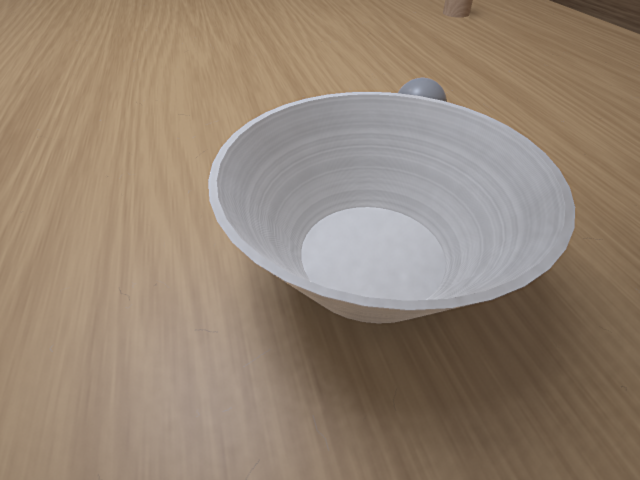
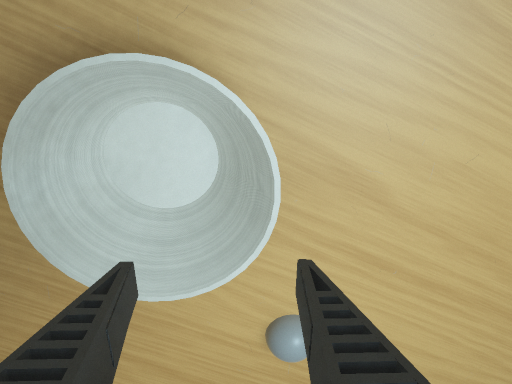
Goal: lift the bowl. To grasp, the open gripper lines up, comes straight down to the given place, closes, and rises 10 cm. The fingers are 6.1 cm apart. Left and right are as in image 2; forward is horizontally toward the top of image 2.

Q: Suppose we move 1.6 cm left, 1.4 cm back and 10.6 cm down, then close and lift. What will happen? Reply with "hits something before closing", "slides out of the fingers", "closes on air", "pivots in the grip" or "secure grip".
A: hits something before closing

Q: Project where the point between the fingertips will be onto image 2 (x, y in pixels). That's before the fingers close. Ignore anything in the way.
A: (199, 188)

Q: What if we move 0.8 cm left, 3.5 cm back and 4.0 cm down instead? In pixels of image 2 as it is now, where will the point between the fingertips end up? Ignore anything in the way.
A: (206, 283)

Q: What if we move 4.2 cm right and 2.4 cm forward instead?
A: (331, 220)

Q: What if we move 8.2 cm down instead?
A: (224, 185)

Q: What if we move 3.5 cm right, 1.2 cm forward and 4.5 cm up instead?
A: (332, 340)
